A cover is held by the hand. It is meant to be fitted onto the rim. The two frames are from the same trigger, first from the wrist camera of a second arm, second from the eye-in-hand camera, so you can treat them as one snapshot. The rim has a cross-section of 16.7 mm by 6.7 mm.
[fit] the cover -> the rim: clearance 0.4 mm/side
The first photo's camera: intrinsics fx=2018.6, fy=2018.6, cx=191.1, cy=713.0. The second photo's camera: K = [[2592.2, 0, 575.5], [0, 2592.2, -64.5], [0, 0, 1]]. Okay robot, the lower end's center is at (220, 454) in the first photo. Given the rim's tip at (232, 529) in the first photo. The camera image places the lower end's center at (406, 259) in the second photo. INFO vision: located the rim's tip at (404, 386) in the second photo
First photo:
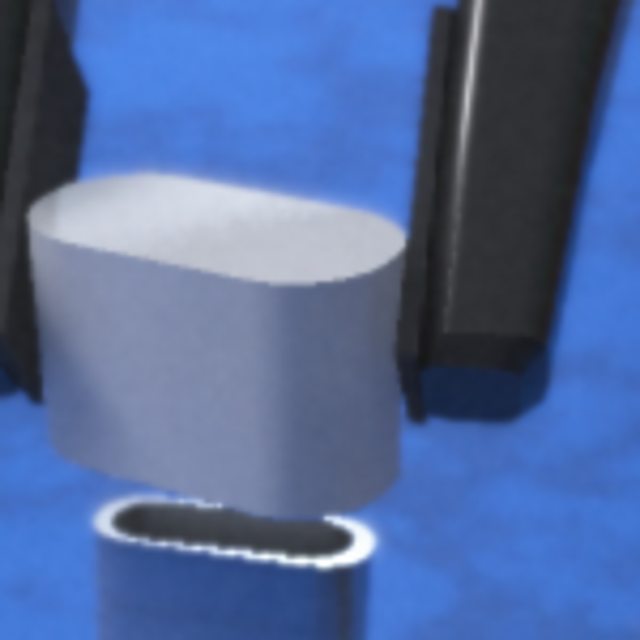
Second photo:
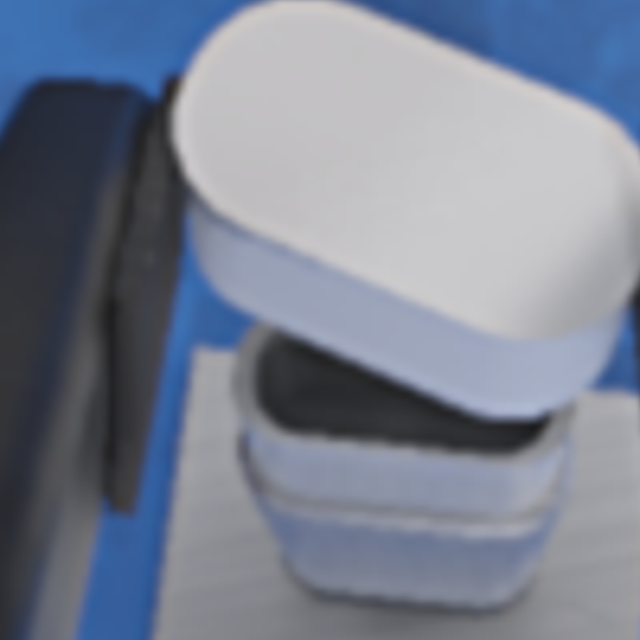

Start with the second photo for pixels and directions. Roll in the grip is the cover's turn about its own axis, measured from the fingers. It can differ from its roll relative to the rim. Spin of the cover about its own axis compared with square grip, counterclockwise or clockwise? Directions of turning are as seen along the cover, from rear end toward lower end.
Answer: Clockwise

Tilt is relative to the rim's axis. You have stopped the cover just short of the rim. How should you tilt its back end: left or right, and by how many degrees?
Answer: Left, 2°

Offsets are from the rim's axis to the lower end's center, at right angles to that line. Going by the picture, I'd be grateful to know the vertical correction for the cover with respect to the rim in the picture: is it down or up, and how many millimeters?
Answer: Down, 4.9 mm

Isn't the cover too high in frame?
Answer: Yes

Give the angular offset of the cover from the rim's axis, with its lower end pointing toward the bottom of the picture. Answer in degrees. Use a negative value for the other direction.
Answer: 5

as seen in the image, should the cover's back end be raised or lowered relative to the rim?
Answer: it should be lowered.

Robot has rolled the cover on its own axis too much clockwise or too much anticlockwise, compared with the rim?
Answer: clockwise
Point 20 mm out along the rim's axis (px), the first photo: (240, 191)
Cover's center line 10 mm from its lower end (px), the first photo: (214, 283)
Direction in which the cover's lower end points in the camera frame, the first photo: [0.04, 0.82, 0.56]
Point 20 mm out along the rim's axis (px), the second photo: (401, 307)
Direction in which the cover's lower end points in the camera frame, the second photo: [-0.09, 0.41, 0.91]
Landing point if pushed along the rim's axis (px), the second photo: (407, 287)
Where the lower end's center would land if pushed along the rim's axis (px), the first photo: (218, 564)

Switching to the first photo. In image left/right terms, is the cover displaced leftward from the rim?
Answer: Yes

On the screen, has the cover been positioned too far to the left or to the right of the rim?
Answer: It has been positioned too far to the left.

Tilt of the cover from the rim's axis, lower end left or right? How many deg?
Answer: 3° right

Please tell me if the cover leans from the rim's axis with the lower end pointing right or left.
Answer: Right
